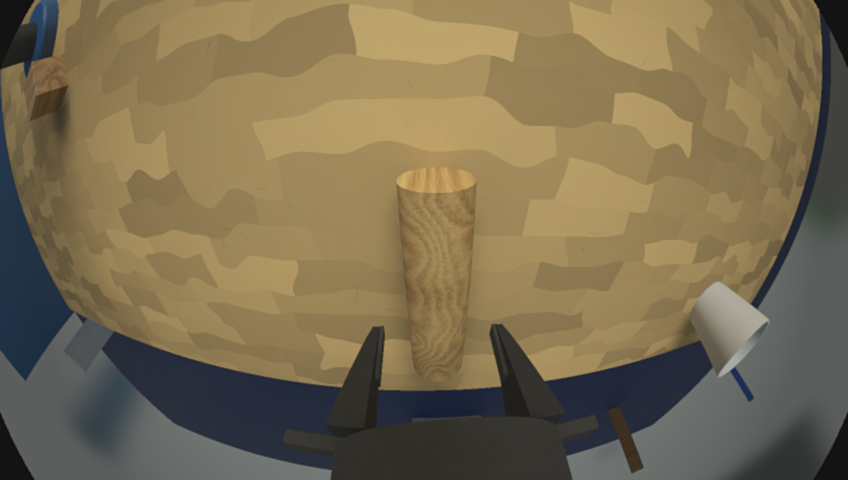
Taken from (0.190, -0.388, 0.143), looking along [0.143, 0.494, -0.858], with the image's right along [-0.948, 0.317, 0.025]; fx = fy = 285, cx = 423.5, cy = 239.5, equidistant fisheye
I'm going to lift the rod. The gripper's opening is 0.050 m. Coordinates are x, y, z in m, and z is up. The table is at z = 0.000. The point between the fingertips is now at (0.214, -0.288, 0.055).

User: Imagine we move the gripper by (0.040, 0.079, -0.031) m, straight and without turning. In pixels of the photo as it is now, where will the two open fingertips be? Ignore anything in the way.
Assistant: (381, 373) and (447, 373)

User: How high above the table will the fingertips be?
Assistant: 0.024 m

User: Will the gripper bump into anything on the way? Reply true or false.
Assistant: true
